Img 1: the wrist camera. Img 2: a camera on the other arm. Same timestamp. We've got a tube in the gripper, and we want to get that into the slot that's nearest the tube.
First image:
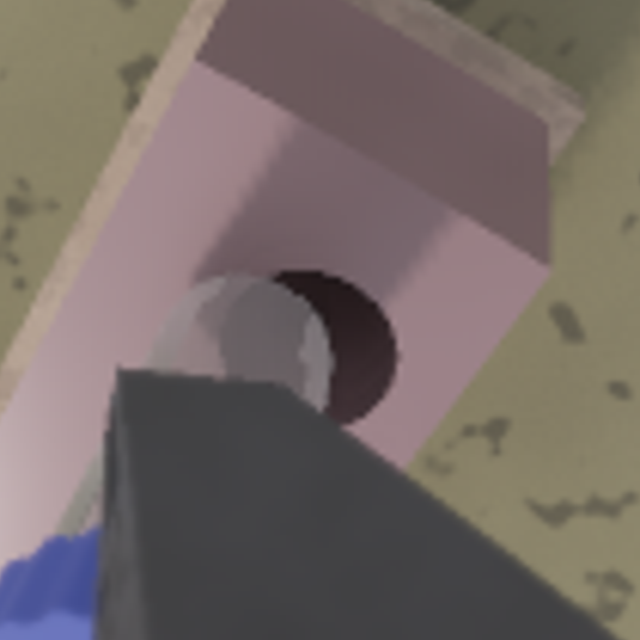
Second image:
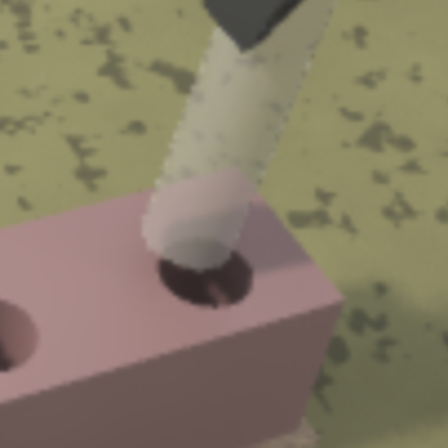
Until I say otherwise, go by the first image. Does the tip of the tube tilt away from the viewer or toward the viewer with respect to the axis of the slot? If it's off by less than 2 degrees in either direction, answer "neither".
away
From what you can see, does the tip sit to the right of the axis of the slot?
no
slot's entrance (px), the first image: x=308, y=352
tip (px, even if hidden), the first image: x=244, y=356
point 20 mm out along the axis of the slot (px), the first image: x=278, y=465
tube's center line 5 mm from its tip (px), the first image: x=238, y=374
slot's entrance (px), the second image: x=205, y=272
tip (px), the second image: x=184, y=243
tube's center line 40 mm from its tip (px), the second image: x=257, y=58
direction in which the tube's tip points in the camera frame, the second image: [-0.18, 0.76, 0.63]
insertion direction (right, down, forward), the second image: [-0.03, 0.69, 0.72]
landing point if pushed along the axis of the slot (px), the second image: x=180, y=255
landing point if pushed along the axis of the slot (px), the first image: x=249, y=340
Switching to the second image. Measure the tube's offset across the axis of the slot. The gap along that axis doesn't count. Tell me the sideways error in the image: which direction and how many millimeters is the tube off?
Left, 5.1 mm
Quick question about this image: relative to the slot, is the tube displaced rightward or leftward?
It's displaced leftward.
